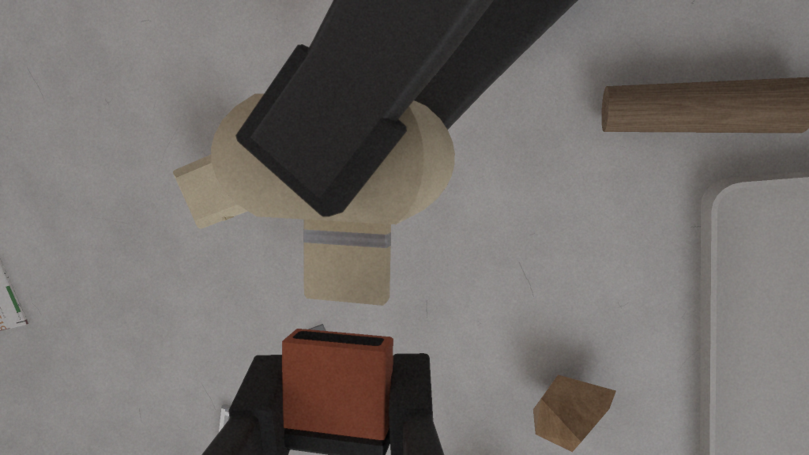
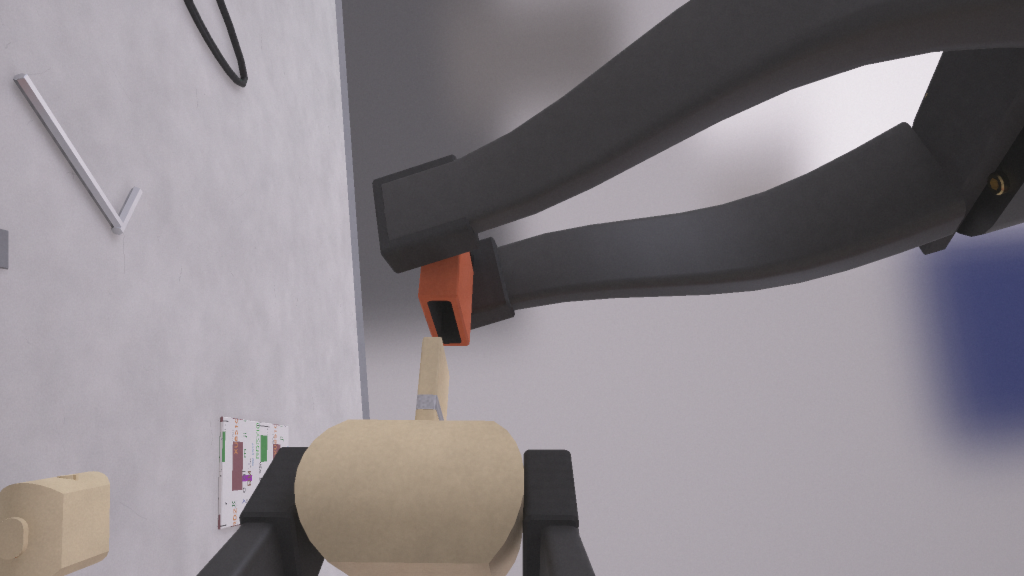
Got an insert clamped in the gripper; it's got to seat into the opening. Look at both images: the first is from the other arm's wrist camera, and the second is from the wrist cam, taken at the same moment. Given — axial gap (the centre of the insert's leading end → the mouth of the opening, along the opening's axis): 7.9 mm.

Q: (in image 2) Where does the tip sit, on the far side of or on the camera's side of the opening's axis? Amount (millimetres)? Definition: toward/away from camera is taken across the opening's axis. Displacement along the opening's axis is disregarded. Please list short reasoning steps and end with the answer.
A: Image 2: tip at (436, 356), opening at (445, 323)
Image 1: tip at (346, 299), opening at (338, 338)
Let g be the gap along the axis, d the offset away from image 2's camera, and s the offset to the right in image 2
s ≈ -1.1 mm
In image 2 it looks 6.4 mm out along the axis: 0.88 g + 0.47 d = 6.4
In image 1 it looks 1.6 mm across the axis (right is positive): -0.88 d - 0.47 s = 1.6
Solving: g = 7.9 mm, d = -1.2 mm
Answer: 1.2 mm to the camera's side

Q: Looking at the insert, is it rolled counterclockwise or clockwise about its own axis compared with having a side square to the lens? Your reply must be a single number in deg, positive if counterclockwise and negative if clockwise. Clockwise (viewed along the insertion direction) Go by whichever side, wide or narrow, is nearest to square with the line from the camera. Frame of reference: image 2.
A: 8

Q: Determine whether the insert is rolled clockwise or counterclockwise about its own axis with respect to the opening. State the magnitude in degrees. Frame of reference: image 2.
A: 3° clockwise

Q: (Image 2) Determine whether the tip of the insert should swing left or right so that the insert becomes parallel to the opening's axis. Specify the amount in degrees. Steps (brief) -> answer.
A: Tip at (436, 356)
30 mm back along its center line: (423, 517)
If it were straight, that would be at (423, 517)
The difference has a component of 0.0 px right
At about 5.94 px/mm, that's 0.0 / 5.94 = 0.0 mm
Its tail end leans asin(0.0 / 30) = 0° that way
Answer: 0°
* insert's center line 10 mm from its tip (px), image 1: (346, 250)
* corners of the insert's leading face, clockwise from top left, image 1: (305, 298), (312, 294), (388, 300), (383, 305)
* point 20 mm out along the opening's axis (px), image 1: (338, 240)
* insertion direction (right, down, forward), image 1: [-0.02, 0.99, 0.14]
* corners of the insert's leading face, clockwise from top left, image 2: (423, 336), (441, 337), (449, 373), (432, 373)
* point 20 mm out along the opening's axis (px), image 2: (438, 418)
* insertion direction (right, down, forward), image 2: [0.01, -0.85, 0.52]
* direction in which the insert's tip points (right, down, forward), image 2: [0.01, -0.85, 0.52]
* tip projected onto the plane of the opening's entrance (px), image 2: (439, 320)
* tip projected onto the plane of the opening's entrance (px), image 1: (346, 337)
